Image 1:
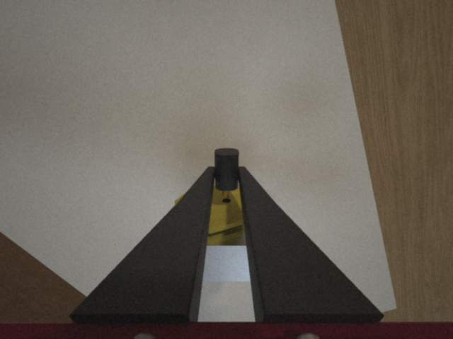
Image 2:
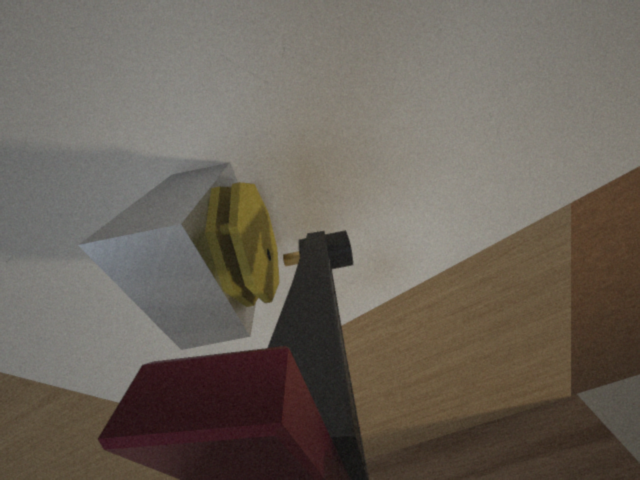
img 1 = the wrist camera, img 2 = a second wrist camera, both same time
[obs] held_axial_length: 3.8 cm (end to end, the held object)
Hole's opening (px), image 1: (226, 200)
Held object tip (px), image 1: (226, 196)
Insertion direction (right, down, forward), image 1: [0.00, 0.93, 0.37]
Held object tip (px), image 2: (284, 260)
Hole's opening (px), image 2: (268, 254)
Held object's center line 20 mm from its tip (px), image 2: (318, 253)
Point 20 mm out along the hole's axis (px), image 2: (300, 248)
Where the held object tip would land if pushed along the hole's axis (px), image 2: (267, 263)
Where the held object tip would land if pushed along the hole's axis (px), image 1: (226, 206)
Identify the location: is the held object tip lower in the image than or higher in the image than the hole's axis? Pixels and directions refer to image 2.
Lower
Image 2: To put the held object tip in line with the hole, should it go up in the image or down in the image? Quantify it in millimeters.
5.1 mm up
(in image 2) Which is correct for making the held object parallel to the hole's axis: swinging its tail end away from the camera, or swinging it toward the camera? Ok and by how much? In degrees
0.0°
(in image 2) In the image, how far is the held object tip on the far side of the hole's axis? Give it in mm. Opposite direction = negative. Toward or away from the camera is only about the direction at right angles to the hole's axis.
-6.6
